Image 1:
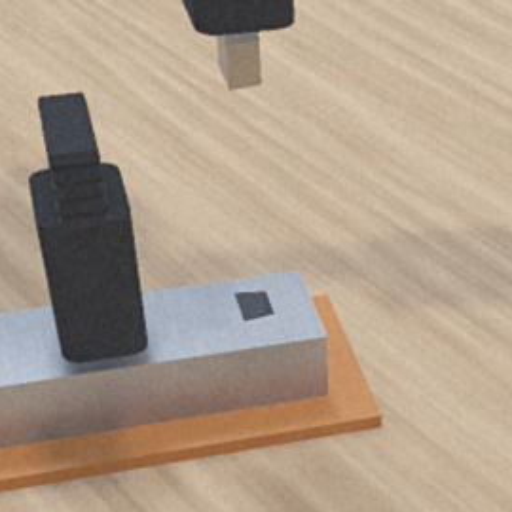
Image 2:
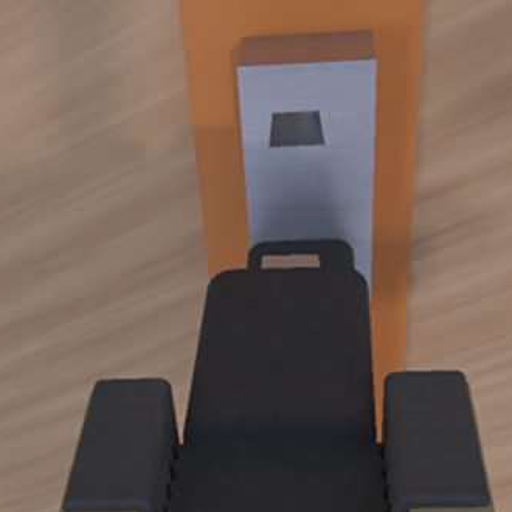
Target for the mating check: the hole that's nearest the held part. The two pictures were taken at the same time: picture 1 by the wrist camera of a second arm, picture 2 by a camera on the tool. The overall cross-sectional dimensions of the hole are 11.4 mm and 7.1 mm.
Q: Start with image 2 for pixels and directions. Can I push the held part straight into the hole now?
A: Yes. It's lined up and straight, so push it straight in.
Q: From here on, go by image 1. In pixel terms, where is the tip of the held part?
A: (240, 77)
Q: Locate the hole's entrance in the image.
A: (254, 304)
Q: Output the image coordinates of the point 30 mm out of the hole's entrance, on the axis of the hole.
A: (247, 183)
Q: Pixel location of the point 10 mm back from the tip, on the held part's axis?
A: (237, 25)
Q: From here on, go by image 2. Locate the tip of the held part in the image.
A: (291, 272)
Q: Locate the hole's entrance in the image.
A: (296, 129)
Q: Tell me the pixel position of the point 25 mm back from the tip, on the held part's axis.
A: (285, 369)
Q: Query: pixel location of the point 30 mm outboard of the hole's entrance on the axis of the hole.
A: (293, 202)
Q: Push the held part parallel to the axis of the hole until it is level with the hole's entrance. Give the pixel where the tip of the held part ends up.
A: (296, 130)
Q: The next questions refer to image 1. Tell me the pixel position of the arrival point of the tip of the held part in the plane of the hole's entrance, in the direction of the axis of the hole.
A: (253, 304)
